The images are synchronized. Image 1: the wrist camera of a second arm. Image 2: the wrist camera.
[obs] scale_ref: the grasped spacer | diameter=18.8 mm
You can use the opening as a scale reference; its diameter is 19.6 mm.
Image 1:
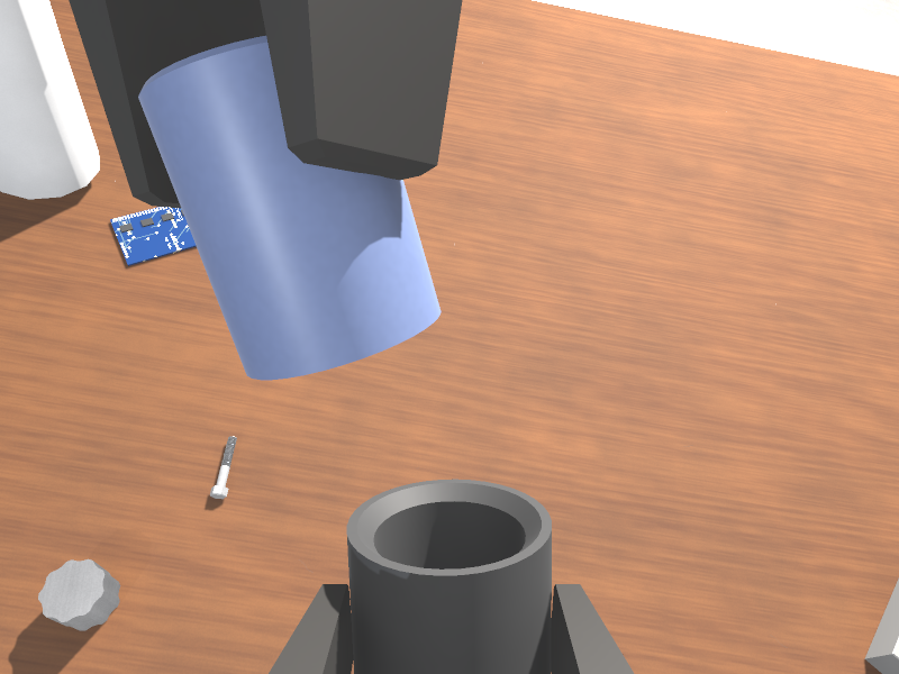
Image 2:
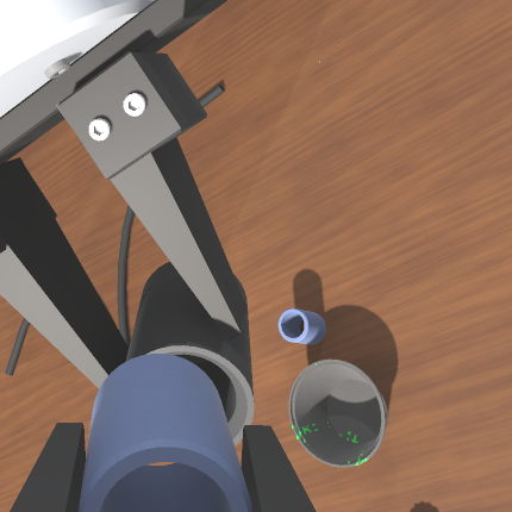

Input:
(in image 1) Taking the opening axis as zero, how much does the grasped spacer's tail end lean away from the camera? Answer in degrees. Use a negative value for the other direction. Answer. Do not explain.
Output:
-5
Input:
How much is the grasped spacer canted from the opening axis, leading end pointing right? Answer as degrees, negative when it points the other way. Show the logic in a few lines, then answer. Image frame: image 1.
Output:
Leading end at [345, 337]
20 mm back along its center line: [271, 120]
If it were straight, that would be at [334, 115]
The difference has a component of 59.3 px left
At about 11.67 px/mm, that's 59.3 / 11.67 = 5.1 mm
Its tail end leans asin(5.1 / 20) = 15° that way, so its leading end points right
Answer: 15
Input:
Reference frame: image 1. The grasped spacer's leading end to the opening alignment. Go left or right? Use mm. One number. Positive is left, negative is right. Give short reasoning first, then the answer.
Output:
Leading end at [345, 337], opening at [449, 519]
Gap along the axis ≈ 26.8 mm
Pushed straight in, it lands at [357, 598]
Its miss has a component of 92.7 px left
Scale that way ≈ 8.72 px/mm
Offset = 92.7 / 8.72 = 10.6 mm
Answer: -10.6
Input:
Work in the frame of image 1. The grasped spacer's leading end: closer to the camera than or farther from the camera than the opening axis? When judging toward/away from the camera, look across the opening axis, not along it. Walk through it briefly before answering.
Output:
Image 1: leading end at [345, 337], opening at [449, 519]
Image 2: leading end at [157, 417], opening at [185, 404]
Let g be the gap along the axis, d the offset away from image 1's camera, and s the offset to the right in image 1
s ≈ -10.6 mm
In image 1 it looks 16.6 mm out along the axis: 0.9 g + 0.44 d + 0.03 s = 16.6
In image 2 it looks -3.7 mm across the axis (right is positive): 0.7 d - 0.71 s = -3.7
Solving: g = 26.6 mm, d = -16.0 mm
Answer: Closer
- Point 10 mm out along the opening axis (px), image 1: [447, 445]
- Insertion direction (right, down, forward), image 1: [0.02, 0.99, 0.16]
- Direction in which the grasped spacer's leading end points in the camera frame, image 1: [0.27, 0.93, 0.26]
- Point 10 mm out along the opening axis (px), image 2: [182, 442]
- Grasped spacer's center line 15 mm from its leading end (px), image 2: [162, 477]
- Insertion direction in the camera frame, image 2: [0.12, -0.30, 0.95]
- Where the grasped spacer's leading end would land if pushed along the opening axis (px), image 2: [172, 316]
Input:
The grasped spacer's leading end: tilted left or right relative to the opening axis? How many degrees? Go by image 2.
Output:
6° left
